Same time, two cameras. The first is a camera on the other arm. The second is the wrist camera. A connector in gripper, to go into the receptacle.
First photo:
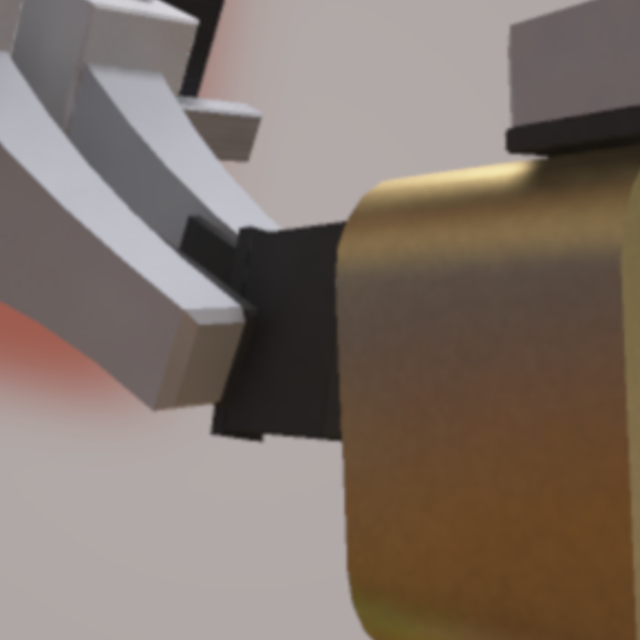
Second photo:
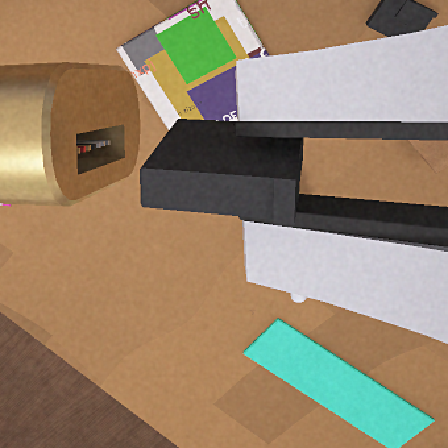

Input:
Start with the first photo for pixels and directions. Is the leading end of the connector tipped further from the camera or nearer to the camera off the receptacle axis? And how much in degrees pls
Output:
3 degrees nearer

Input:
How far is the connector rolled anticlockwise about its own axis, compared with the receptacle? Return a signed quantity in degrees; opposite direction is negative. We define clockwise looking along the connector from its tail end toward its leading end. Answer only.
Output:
13

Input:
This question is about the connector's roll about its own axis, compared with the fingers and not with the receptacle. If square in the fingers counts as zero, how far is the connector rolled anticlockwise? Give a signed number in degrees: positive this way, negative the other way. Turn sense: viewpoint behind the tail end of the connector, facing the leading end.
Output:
13
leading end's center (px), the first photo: (353, 331)
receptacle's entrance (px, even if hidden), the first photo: (432, 406)
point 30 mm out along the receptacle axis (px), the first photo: (203, 392)
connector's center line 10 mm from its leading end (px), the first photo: (282, 333)
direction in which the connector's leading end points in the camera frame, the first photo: [0.60, -0.05, -0.80]
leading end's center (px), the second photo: (159, 158)
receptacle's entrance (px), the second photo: (103, 147)
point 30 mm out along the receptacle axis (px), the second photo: (346, 148)
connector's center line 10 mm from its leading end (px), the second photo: (245, 164)
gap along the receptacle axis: 9.2 mm
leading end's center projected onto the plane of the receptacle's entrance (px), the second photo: (87, 157)
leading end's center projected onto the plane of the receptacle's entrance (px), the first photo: (435, 331)

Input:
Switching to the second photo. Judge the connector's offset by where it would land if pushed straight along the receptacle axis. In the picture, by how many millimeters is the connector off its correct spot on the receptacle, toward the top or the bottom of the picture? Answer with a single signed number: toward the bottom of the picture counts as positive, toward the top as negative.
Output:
+1.3 mm

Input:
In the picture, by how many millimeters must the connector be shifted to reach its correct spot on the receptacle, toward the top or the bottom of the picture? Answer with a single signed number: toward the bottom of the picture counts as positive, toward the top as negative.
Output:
-1.3 mm
